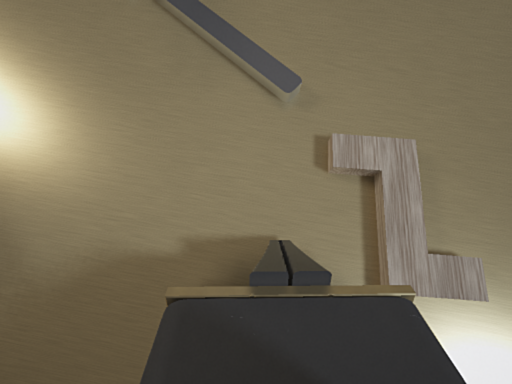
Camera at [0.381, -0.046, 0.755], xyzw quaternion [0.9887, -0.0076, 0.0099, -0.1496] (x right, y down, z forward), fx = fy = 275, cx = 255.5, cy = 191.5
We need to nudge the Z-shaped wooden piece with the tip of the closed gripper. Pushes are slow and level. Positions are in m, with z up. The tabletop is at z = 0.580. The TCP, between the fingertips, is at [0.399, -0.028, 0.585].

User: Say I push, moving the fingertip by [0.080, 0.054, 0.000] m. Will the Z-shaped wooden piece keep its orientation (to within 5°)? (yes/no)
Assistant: no

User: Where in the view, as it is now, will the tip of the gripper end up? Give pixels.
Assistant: [395, 162]

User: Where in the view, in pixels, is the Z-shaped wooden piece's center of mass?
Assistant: [399, 212]

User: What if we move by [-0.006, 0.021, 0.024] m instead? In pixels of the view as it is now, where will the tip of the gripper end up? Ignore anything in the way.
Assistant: [272, 202]
